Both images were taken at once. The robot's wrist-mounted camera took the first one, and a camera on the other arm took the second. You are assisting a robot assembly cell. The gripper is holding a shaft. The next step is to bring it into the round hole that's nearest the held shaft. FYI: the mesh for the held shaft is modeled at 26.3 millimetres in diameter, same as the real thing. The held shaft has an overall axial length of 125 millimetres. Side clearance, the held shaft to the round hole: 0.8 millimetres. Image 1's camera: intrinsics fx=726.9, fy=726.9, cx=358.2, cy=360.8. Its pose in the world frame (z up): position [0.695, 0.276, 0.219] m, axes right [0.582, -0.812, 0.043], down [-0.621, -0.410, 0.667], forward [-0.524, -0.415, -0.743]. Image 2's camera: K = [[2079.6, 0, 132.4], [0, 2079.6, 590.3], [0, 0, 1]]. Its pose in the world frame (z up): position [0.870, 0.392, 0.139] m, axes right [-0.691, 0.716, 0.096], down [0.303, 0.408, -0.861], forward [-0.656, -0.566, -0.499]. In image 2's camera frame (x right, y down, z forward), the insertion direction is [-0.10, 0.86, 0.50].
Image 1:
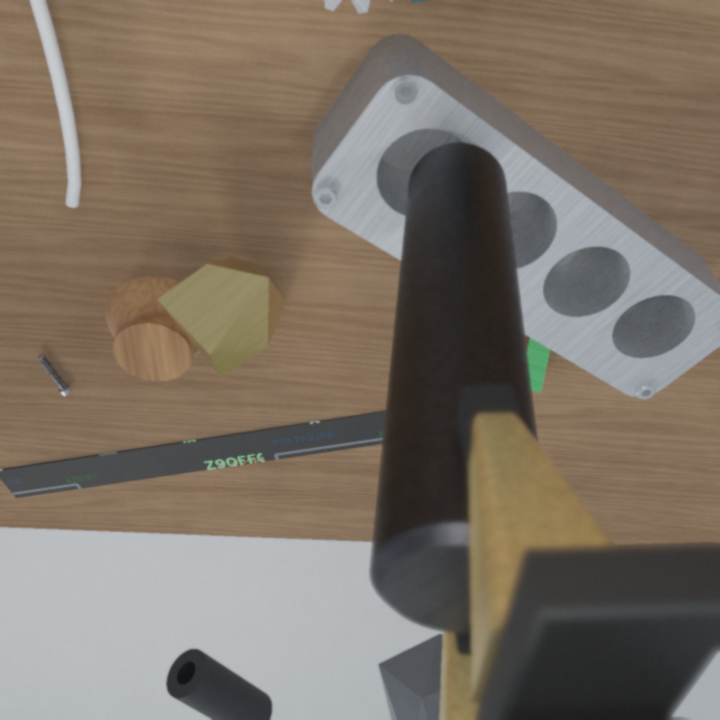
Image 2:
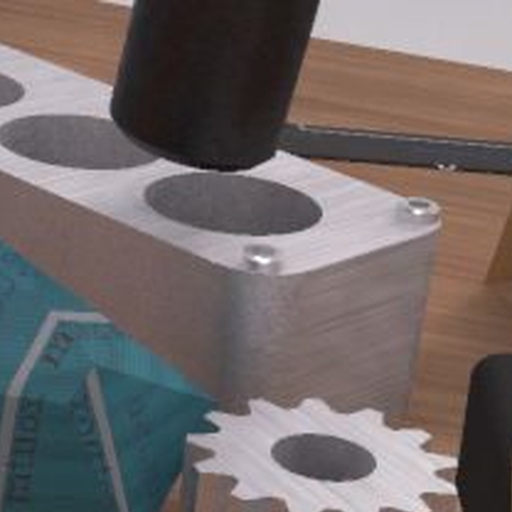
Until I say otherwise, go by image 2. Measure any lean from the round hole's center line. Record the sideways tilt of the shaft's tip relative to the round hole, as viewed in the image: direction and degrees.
Left, 8°

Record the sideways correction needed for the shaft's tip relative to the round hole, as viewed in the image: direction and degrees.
Right, 8°

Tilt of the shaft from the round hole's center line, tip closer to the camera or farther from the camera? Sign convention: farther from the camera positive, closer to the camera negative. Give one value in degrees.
2

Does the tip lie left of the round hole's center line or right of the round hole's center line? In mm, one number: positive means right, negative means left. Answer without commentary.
-7.6

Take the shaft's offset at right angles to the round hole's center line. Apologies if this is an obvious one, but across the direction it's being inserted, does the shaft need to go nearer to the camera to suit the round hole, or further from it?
further
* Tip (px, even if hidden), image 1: [456, 185]
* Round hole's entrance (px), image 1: [425, 175]
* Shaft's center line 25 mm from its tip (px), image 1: [457, 232]
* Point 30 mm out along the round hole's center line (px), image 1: [438, 232]
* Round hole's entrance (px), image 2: [232, 203]
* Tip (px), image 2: [190, 140]
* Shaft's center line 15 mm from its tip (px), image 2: [215, 45]
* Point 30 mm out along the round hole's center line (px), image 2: [257, 8]
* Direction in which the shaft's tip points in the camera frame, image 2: [-0.23, 0.82, 0.53]
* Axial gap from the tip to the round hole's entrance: 9.4 mm
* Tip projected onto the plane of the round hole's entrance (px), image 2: [183, 199]
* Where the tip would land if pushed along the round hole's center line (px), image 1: [452, 169]

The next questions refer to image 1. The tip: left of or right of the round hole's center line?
Right

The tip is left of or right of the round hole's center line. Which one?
Right
